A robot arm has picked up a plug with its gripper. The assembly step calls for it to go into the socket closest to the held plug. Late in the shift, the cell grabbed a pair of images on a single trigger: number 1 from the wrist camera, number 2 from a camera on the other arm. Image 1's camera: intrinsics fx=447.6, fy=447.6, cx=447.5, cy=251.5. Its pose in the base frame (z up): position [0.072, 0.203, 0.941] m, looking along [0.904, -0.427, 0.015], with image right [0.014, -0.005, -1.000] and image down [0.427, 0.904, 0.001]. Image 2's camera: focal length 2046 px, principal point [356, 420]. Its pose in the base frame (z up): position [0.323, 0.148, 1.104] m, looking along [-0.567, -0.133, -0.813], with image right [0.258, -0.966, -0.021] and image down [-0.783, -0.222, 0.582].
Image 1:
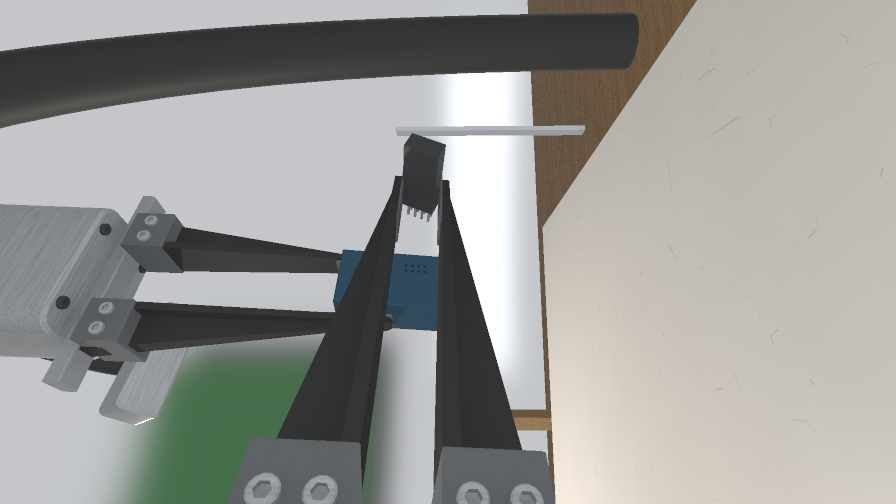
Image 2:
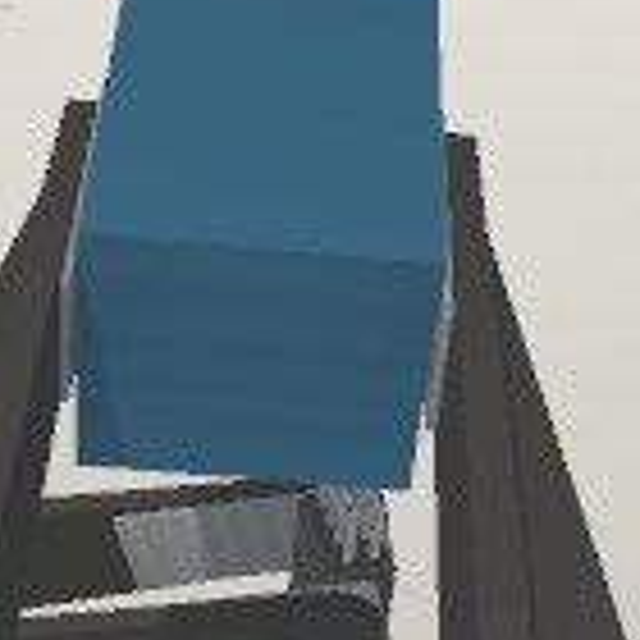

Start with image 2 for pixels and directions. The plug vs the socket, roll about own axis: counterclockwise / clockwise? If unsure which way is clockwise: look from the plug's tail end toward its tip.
clockwise

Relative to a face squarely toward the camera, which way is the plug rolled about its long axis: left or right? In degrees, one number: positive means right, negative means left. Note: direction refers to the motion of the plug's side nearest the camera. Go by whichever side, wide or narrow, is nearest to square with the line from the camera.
24

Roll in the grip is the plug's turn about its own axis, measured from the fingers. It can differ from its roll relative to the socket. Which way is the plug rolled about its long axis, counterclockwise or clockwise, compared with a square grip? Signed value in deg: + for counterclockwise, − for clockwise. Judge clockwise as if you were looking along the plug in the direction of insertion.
-20

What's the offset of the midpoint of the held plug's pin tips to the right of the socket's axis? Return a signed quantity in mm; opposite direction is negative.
5.2

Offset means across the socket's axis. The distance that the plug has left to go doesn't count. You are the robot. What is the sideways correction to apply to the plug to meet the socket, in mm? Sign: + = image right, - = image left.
-5.2 mm

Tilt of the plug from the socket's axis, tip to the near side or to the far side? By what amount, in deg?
0°
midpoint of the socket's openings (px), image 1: [415, 268]
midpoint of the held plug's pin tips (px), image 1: [419, 214]
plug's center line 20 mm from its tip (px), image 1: [422, 175]
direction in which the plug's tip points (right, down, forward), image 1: [-0.10, 0.56, 0.82]
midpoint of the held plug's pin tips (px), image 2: [353, 483]
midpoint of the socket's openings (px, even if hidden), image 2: [323, 236]
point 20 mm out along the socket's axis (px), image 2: [304, 414]
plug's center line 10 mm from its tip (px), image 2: [343, 558]
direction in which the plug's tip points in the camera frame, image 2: [0.10, -0.74, -0.67]
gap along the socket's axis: 27.9 mm
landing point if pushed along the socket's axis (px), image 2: [385, 242]
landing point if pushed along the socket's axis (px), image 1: [416, 257]
